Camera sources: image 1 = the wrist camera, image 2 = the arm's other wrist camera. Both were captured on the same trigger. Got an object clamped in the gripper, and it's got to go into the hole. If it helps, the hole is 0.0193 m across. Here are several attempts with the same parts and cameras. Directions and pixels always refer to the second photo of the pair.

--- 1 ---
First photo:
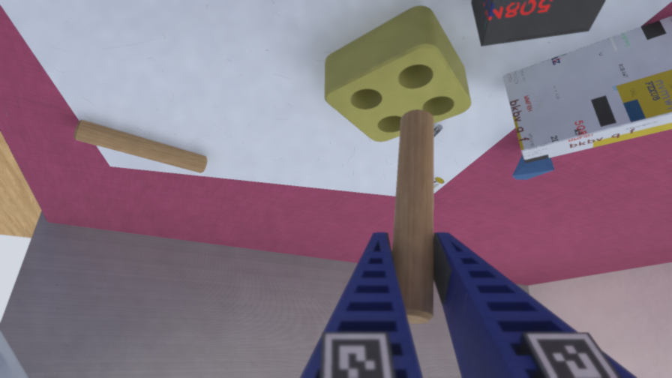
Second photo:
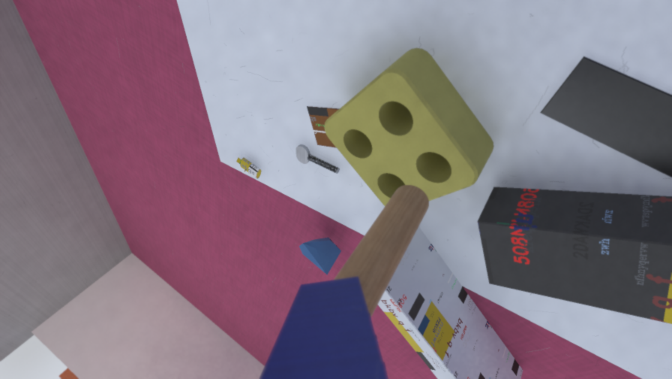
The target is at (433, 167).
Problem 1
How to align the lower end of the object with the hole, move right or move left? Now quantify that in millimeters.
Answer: 0.2 mm left
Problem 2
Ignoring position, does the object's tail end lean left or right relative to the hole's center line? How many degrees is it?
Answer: 2° right
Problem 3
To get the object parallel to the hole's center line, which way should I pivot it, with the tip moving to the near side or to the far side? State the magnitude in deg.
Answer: 10° to the near side
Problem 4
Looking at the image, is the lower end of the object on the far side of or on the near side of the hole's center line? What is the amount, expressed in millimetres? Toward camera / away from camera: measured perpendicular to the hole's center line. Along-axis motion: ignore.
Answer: 2.5 mm to the near side
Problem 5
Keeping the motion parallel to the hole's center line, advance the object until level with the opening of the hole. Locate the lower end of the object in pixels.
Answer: (435, 164)
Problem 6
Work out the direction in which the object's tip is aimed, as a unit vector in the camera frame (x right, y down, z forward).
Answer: [0.47, -0.49, 0.74]

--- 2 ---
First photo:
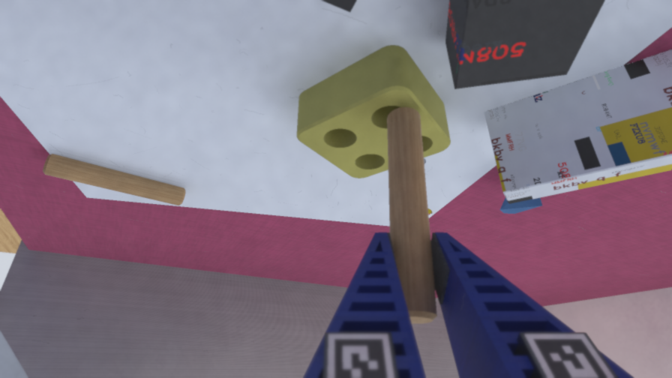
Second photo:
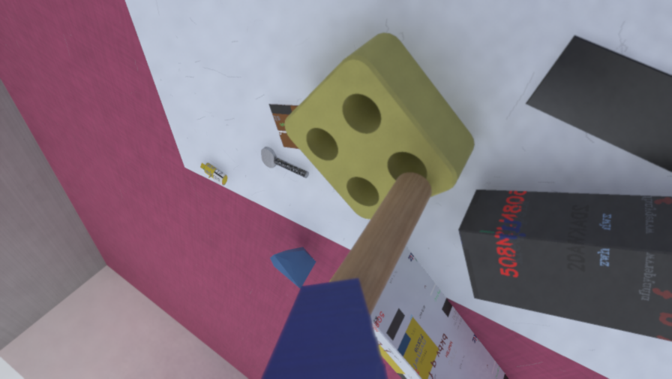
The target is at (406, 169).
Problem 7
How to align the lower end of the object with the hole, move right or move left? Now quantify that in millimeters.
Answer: 7.0 mm left
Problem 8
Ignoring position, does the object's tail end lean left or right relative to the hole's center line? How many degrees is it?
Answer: 1° right
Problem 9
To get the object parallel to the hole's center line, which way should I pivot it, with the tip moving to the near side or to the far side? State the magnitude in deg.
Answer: 4° to the near side
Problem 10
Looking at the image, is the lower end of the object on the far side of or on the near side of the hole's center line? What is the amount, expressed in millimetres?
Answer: 3.5 mm to the far side
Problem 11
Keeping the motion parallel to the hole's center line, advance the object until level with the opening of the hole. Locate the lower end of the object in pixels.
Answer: (416, 182)
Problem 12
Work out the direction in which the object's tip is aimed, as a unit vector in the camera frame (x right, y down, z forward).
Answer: [0.47, -0.56, 0.68]

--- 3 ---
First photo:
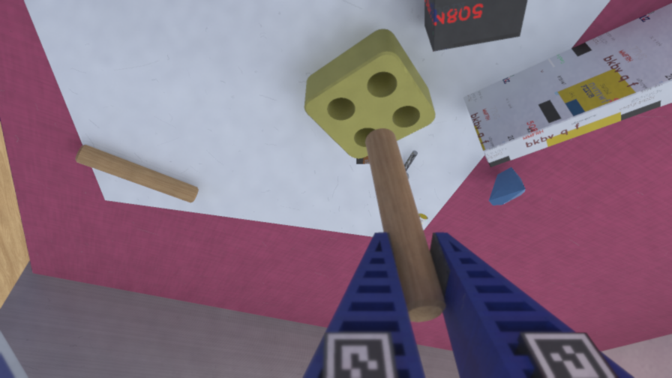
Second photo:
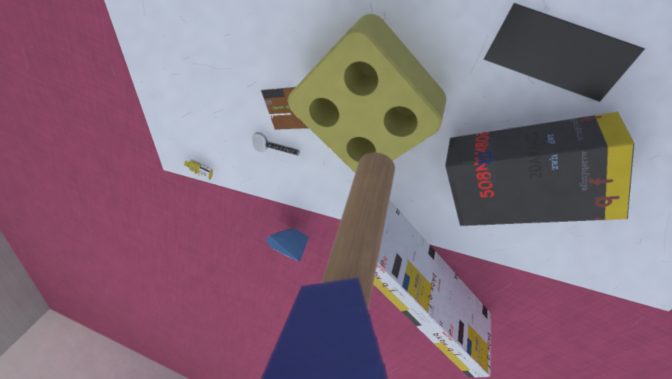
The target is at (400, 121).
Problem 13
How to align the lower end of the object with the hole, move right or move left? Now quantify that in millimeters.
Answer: 2.7 mm right
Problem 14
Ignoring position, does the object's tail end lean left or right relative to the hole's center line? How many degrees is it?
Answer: 5° right
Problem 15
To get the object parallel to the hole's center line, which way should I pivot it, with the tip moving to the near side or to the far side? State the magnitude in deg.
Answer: 2° to the far side
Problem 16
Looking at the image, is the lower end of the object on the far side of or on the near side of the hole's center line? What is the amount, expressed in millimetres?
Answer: 4.4 mm to the near side
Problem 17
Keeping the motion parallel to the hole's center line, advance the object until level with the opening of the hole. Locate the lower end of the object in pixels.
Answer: (398, 113)
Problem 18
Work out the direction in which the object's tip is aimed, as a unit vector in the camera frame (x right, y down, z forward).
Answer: [0.24, -0.68, 0.69]

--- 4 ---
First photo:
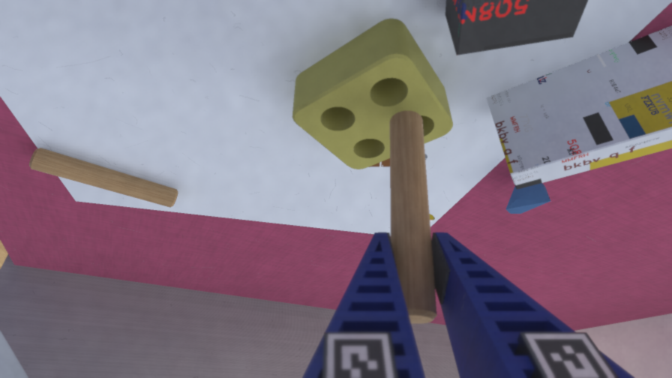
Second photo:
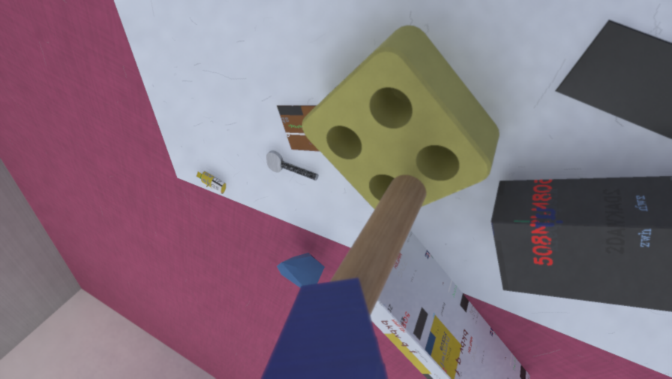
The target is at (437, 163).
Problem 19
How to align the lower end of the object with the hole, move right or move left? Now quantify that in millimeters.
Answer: 6.7 mm right
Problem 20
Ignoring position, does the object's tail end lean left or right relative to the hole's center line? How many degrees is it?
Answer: 2° left
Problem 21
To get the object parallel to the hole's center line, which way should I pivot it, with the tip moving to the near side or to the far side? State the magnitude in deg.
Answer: 4° to the near side
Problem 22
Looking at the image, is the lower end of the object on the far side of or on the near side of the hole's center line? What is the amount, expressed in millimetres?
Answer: 12.9 mm to the far side
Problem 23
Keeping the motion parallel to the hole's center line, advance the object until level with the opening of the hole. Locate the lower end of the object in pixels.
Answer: (414, 177)
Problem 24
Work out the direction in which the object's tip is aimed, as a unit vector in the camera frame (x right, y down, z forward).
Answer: [0.44, -0.55, 0.71]

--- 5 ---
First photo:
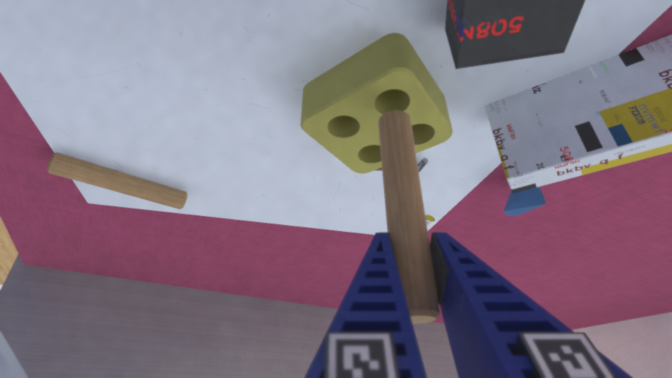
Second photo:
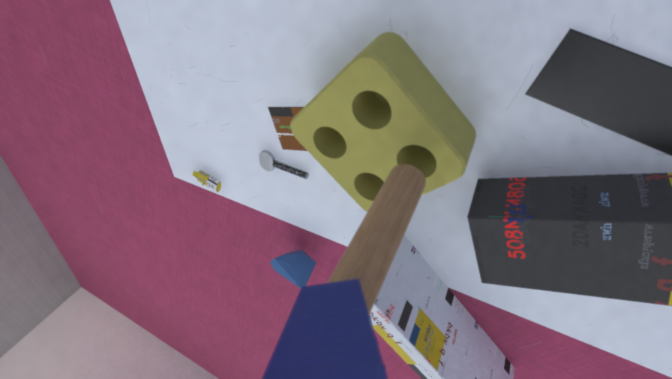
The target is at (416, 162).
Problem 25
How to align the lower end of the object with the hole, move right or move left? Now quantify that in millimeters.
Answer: 0.0 mm
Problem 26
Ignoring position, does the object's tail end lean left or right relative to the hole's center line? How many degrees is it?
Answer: 0°
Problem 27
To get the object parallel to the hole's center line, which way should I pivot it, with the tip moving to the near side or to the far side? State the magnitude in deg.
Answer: 0°
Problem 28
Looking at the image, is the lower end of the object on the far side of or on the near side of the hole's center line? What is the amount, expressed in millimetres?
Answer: 0.0 mm
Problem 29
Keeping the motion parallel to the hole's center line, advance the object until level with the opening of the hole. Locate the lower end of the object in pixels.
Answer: (416, 162)
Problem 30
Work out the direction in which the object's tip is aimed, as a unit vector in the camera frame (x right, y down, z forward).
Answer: [0.43, -0.61, 0.67]

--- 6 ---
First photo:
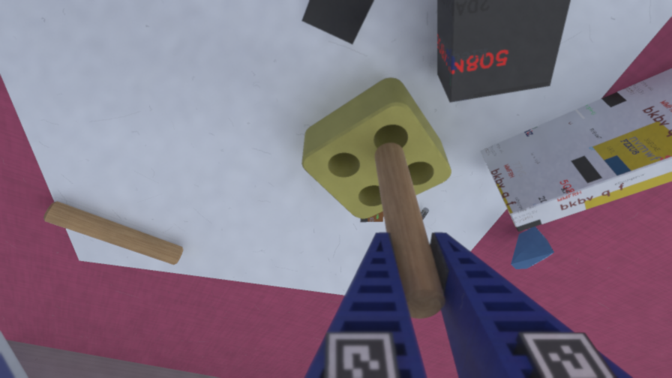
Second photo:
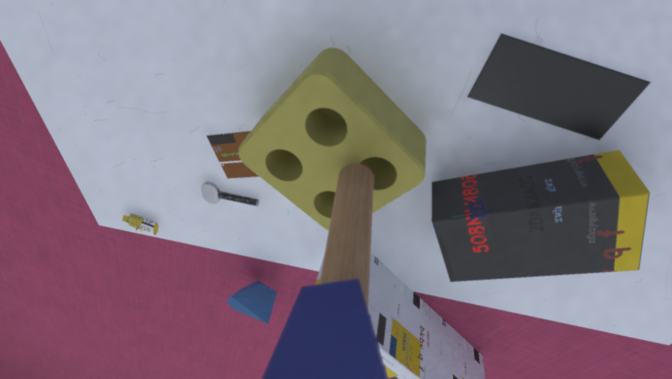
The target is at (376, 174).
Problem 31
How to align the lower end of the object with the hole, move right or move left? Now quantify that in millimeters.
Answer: 9.0 mm right
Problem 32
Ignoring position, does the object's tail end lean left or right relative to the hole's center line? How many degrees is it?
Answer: 5° right
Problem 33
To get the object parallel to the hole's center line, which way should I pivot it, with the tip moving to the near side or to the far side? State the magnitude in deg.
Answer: 2° to the near side
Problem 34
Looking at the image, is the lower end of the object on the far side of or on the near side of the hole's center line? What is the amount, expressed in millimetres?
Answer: 2.7 mm to the far side
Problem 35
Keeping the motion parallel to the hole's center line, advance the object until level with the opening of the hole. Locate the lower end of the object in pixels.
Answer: (356, 174)
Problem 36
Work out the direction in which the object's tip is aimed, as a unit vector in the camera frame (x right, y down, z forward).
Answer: [0.11, -0.62, 0.78]
